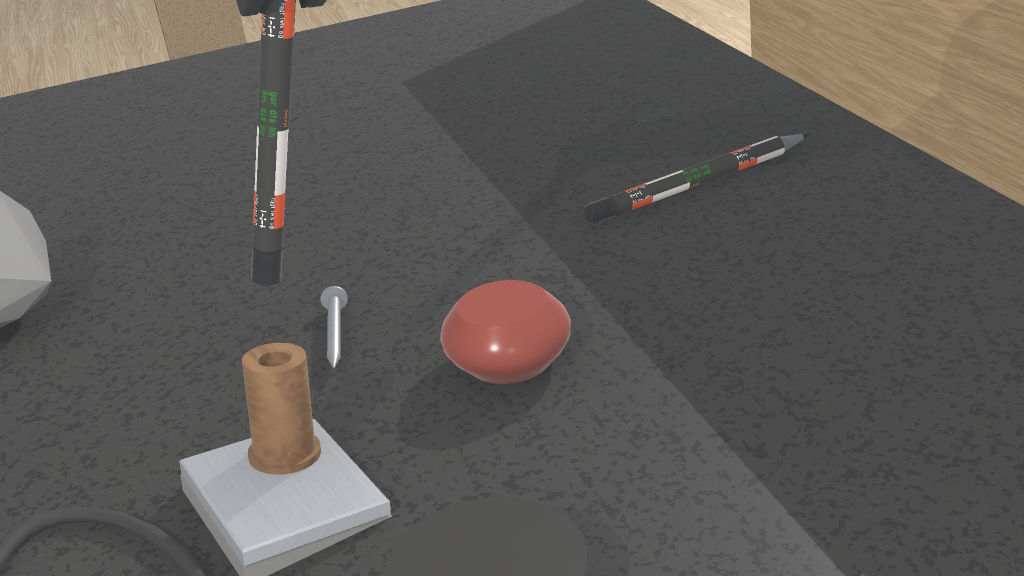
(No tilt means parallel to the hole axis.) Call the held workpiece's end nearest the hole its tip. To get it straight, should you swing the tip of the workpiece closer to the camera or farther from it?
closer
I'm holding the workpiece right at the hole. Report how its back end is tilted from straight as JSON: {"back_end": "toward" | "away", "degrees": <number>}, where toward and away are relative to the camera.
{"back_end": "toward", "degrees": 2.2}
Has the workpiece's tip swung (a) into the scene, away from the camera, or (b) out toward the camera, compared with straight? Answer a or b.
a
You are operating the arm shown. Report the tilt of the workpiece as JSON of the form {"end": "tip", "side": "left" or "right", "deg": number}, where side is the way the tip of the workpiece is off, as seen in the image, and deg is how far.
{"end": "tip", "side": "left", "deg": 8.0}
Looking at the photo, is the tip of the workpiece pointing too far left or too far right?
It's pointing too far left.
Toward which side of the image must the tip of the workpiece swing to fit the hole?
Right
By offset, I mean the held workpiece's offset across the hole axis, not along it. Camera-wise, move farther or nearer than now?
Nearer
